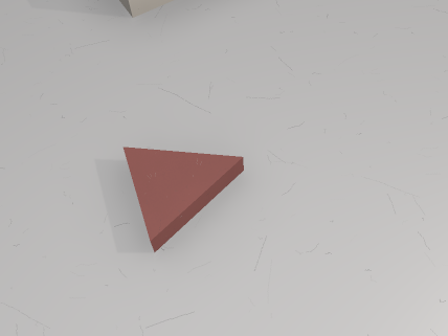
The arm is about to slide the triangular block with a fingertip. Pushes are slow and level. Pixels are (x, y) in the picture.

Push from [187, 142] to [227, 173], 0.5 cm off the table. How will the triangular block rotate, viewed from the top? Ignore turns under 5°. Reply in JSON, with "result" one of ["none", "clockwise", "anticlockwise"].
{"result": "clockwise"}
